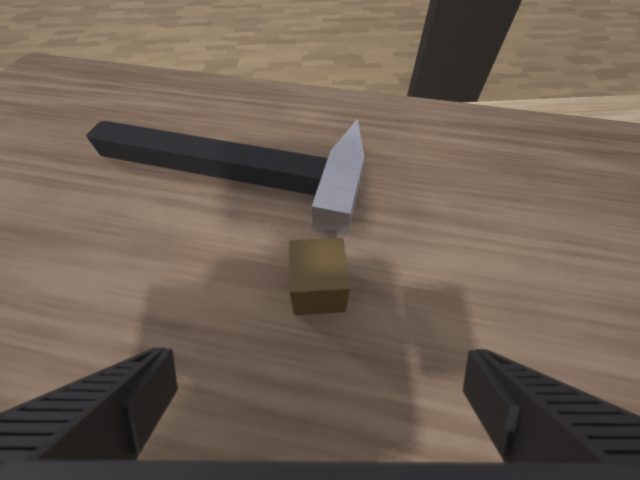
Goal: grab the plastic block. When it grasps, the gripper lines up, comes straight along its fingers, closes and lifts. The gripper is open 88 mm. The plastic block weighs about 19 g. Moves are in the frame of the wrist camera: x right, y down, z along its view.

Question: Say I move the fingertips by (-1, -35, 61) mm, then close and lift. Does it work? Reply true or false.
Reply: true

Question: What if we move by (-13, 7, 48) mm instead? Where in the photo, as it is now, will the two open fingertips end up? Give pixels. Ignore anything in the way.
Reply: (195, 342) and (388, 343)

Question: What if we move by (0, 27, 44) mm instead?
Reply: (221, 389) and (419, 390)

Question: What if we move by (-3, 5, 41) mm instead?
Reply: (212, 342) and (414, 343)

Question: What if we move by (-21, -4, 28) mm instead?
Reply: (155, 329) and (379, 330)

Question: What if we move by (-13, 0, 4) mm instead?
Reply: (139, 363) and (417, 365)

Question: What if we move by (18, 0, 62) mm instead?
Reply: (267, 318) and (443, 319)
